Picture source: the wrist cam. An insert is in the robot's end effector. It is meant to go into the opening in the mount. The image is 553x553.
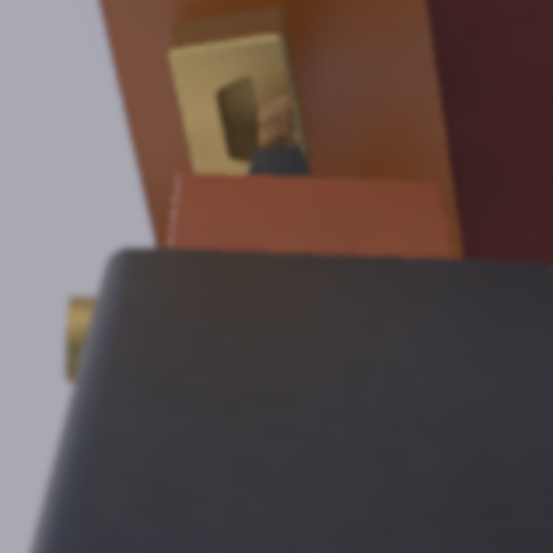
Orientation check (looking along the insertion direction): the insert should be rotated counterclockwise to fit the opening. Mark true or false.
True
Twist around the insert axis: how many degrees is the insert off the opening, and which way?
3.6°, clockwise
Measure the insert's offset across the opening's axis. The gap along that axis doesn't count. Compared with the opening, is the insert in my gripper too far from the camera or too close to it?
It's too far from the camera.
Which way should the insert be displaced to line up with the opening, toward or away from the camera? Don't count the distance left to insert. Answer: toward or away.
toward
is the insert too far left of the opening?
no
